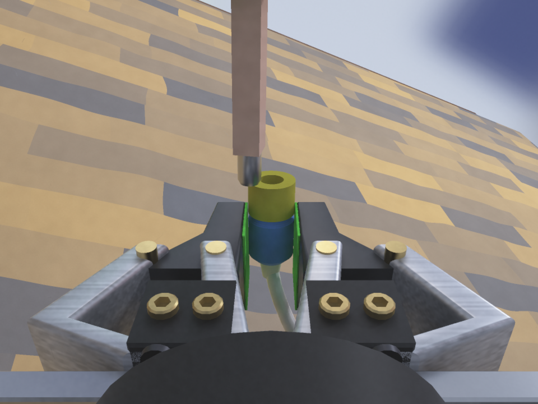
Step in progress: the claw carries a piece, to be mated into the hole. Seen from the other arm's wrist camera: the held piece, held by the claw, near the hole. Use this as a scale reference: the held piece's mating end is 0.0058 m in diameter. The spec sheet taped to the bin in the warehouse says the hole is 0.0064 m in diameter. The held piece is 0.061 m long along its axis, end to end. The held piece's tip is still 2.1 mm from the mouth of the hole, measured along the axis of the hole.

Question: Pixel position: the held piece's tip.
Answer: (249, 182)
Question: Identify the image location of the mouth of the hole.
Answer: (271, 179)
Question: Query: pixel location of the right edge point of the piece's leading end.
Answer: (258, 183)
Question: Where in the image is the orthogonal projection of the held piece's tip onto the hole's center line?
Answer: (271, 172)
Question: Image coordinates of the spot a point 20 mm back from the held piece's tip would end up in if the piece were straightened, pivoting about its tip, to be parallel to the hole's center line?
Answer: (248, 101)
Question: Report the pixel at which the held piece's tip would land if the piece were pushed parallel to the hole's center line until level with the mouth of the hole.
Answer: (249, 190)
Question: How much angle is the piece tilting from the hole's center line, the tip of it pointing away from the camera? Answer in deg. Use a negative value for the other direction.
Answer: -1
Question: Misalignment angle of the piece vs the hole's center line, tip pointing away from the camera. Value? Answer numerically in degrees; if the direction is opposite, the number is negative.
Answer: -1
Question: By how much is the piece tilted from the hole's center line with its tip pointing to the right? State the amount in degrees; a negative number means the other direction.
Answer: -1
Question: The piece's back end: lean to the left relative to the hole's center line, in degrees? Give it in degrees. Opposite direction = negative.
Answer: -1
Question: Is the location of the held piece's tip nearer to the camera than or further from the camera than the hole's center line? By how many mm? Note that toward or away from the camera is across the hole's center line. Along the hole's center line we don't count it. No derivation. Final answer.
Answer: 7.2 mm nearer
